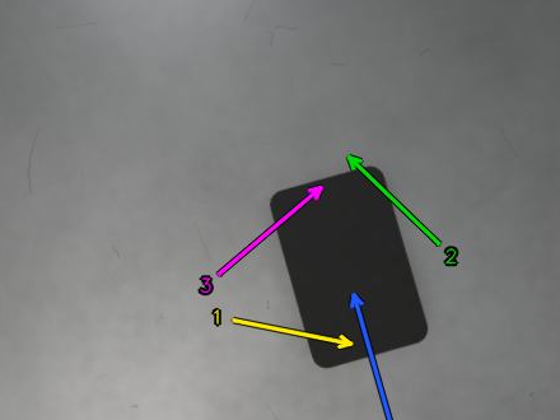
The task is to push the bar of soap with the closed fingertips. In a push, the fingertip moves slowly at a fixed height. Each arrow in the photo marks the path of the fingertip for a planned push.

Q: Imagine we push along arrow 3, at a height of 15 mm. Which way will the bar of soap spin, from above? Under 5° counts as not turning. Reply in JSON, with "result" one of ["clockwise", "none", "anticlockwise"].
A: {"result": "clockwise"}
